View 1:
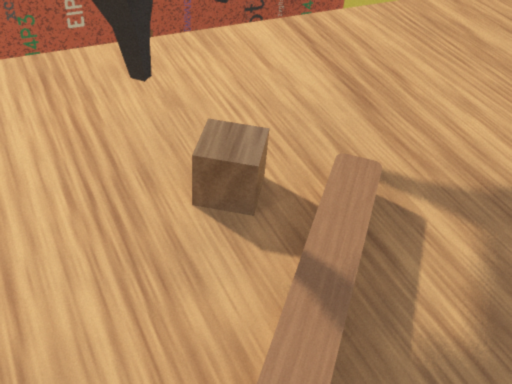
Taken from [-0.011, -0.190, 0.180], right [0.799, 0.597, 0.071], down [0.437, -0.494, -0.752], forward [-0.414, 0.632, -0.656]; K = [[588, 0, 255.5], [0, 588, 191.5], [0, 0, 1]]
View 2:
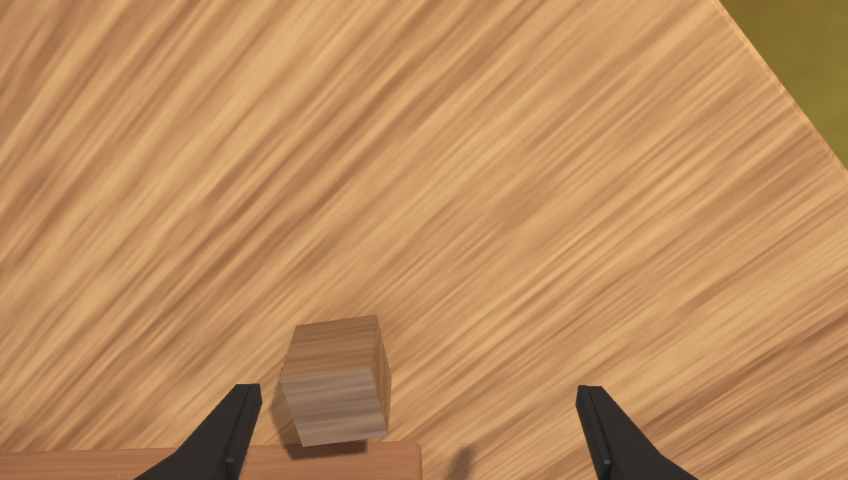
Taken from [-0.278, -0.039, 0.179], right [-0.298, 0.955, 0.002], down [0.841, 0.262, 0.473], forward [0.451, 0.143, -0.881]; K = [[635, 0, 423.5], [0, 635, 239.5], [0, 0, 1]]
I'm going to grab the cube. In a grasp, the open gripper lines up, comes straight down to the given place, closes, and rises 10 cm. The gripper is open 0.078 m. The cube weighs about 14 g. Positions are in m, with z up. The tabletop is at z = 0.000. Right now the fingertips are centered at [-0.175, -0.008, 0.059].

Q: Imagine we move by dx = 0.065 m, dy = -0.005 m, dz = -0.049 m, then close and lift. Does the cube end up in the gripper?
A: No
